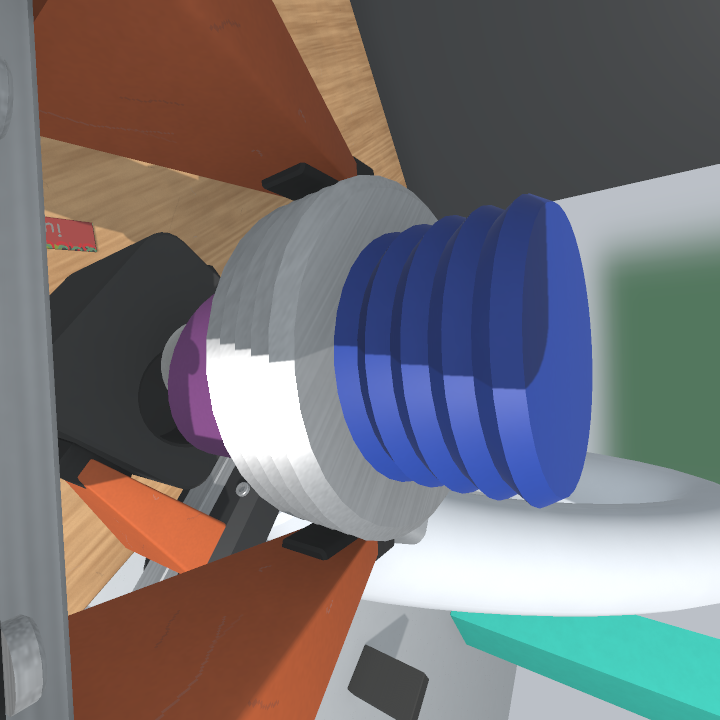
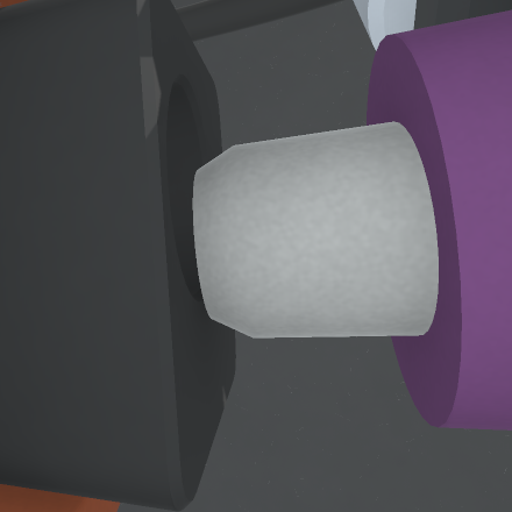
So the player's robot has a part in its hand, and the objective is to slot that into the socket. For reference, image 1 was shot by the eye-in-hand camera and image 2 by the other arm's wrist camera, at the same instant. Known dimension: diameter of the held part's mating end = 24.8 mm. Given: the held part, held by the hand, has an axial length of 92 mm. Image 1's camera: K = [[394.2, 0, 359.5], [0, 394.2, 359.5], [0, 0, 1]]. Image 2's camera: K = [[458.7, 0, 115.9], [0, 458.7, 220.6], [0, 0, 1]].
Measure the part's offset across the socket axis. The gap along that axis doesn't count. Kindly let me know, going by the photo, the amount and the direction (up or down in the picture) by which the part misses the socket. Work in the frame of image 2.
Down, 7.3 mm
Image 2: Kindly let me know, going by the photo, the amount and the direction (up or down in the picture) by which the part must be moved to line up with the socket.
Up, 7.3 mm
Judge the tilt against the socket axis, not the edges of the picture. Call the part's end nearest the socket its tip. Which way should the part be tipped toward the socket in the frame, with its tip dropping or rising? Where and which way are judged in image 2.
rising
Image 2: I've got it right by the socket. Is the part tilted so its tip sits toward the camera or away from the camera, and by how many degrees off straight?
Tip toward the camera, 2°
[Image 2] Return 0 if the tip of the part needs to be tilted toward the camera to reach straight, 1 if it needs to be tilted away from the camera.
1
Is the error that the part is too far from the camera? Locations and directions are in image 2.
Yes
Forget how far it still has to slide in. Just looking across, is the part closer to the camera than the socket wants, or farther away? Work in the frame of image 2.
farther away
